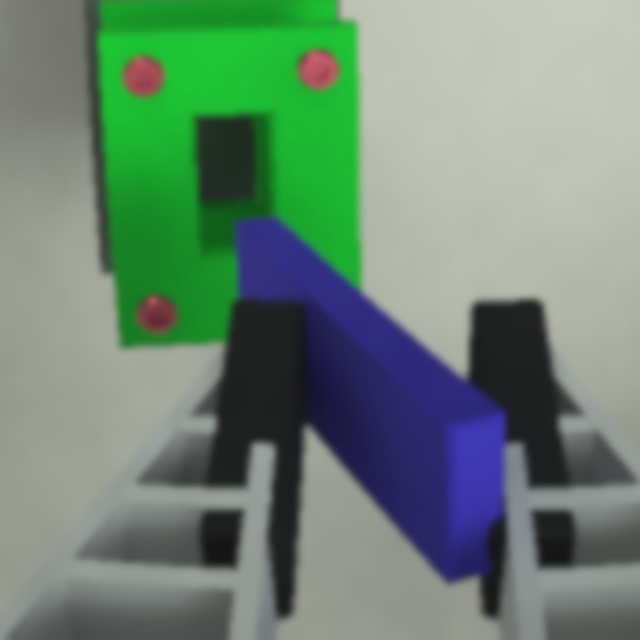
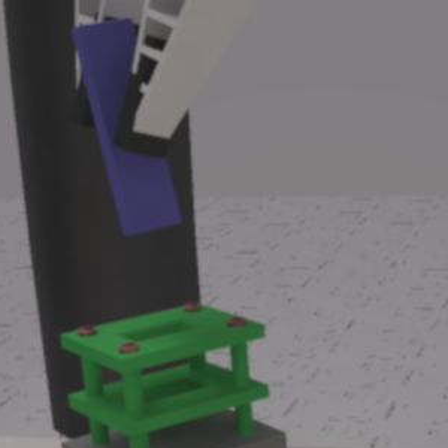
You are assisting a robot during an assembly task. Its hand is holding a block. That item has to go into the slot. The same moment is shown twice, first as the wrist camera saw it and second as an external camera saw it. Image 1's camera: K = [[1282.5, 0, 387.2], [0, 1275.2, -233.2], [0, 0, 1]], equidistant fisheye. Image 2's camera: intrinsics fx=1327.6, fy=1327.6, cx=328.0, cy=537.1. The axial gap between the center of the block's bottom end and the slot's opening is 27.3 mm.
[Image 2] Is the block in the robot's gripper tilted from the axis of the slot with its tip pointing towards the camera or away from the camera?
Towards
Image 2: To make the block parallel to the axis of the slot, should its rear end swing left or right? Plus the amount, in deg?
Right, 9°
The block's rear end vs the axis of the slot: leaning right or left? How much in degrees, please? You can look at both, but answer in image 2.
Left, 9°
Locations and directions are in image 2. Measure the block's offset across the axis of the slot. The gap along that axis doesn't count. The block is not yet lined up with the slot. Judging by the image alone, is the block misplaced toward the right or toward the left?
Toward the right
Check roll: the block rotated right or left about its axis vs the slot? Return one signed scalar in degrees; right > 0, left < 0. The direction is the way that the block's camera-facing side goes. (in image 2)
0
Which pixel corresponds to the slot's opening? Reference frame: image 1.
[235, 188]
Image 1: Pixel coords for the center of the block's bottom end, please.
[257, 280]
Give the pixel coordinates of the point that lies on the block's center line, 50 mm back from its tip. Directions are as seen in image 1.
[462, 489]
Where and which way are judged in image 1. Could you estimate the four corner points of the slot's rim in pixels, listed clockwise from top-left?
[194, 118], [270, 115], [274, 255], [201, 259]
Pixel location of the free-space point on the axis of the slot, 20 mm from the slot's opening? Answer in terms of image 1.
[250, 247]
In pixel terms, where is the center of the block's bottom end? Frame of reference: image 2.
[153, 229]
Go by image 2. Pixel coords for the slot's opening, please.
[160, 330]
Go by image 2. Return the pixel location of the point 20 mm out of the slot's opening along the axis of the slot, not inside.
[152, 257]
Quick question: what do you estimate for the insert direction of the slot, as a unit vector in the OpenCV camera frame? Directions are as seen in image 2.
[0.05, 0.91, 0.42]
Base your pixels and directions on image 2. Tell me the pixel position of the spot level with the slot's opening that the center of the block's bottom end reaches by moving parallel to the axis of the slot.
[163, 329]
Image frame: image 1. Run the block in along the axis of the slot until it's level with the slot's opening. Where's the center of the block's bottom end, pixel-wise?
[235, 195]
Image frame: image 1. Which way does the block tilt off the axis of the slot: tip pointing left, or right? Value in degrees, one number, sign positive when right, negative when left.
-13
